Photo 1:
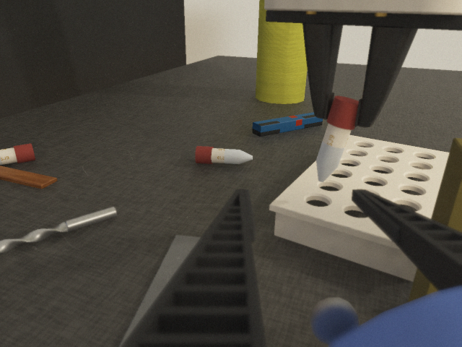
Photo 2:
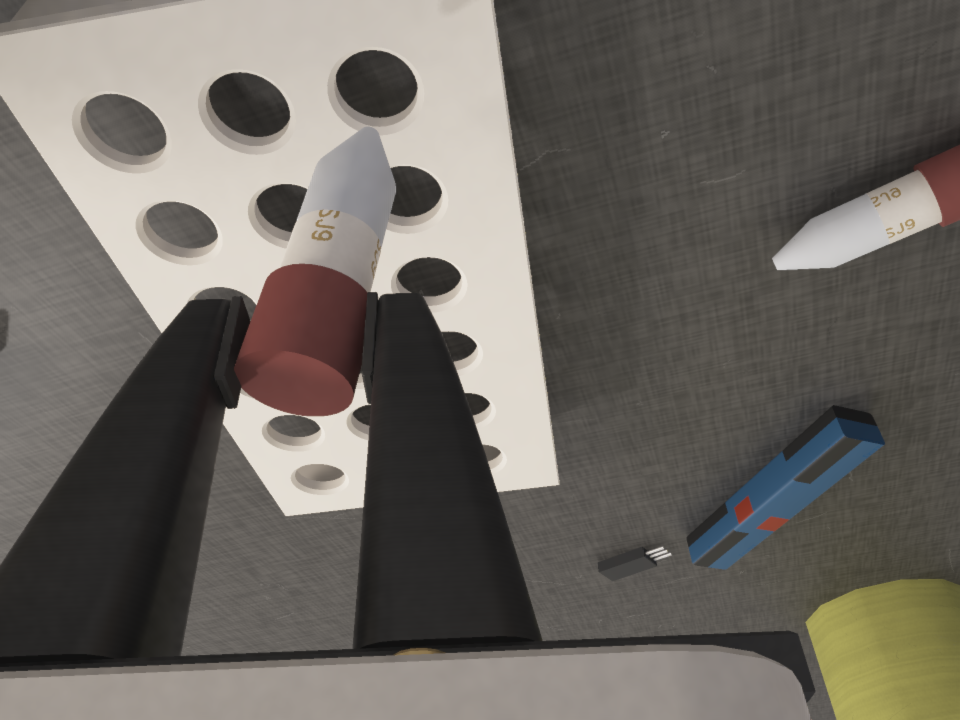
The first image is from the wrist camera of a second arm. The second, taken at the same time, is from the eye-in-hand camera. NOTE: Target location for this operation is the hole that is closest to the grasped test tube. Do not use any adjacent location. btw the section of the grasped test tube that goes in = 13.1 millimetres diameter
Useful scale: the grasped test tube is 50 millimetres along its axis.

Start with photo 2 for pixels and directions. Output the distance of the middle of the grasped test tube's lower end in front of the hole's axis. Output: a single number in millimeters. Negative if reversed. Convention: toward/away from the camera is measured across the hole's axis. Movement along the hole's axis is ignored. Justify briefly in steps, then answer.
Photo 2: tip at (369, 134), hole at (376, 93)
Photo 1: tip at (320, 180), hole at (317, 199)
Let g be the gap along the axis, d the offset away from photo 2's camera, and s the offset to the right in photo 2
s ≈ -0.4 mm
In photo 2 it looks 6.7 mm out along the axis: 0.5 g + 0.87 d = 6.7
In photo 1 it looks 11.6 mm out along the axis: 0.88 g + 0.38 d + 0.27 s = 11.6
Solving: g = 13.3 mm, d = 0.1 mm
Final answer: -0.1

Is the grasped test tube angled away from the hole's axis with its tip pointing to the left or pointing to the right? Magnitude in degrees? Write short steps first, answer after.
Tip at (369, 134)
50 mm back along its center line: (294, 383)
If it were straight, that would be at (347, 358)
The difference has a component of 52.1 px to the left
At about 7.99 px/mm, that's 52.1 / 7.99 = 6.5 mm
Its rear end leans asin(6.5 / 50) = 7° that way, so its tip points to the right
Final answer: 7° right

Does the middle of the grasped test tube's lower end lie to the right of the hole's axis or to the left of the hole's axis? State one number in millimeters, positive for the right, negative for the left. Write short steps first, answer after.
Tip at (369, 134), hole at (376, 93)
Gap along the axis ≈ 13.2 mm
Pushed straight in, it lands at (373, 93)
Its miss has a component of 2.2 px to the left
Scale that way ≈ 5.69 px/mm
Offset = 2.2 / 5.69 = 0.4 mm
Final answer: -0.4

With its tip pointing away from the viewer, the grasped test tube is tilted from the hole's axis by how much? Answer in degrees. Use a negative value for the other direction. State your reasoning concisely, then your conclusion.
If it were straight, the grasped test tube would be seen about 33° from end-on
It's seen about 41° from end-on
Its rear end leans 41 - 33 = 8° away from the viewer, so its tip points toward the viewer
Final answer: -8
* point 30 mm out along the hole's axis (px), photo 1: (323, 154)
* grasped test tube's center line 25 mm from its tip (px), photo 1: (334, 142)
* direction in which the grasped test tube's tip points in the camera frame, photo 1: [-0.20, 0.88, 0.42]
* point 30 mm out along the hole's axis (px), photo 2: (366, 195)
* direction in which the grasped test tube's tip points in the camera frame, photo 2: [0.12, -0.82, 0.57]
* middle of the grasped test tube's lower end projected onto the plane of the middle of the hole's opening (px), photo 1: (318, 200)
